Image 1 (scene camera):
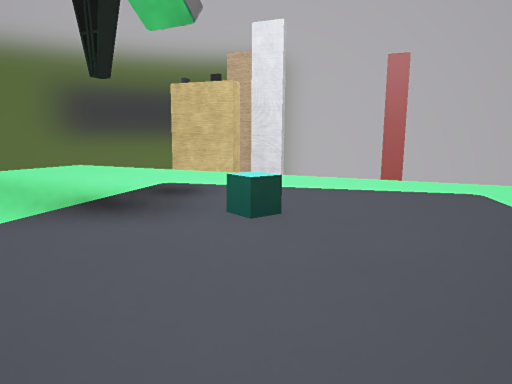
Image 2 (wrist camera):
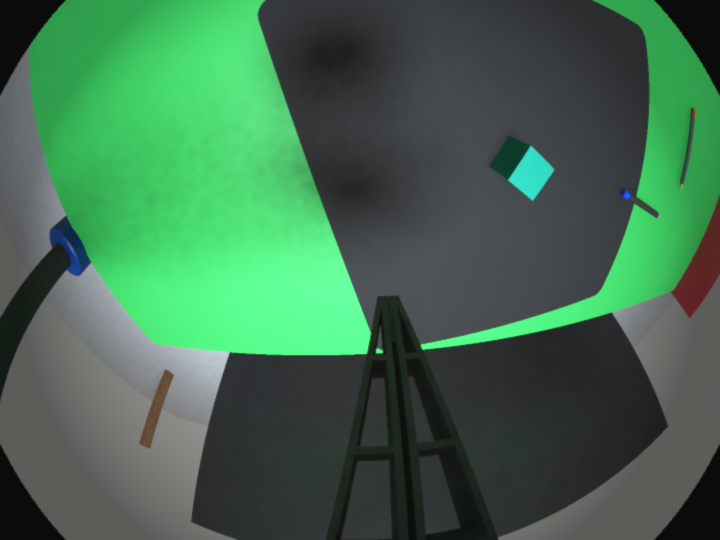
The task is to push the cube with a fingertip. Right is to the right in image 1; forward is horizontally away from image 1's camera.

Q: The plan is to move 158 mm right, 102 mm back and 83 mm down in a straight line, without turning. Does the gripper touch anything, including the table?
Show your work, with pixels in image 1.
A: Path of the gripper's tip: (100, 77) to (341, 220)
Height above the table: 99 mm to 16 mm
Nothing is in the way.
Answer: No.
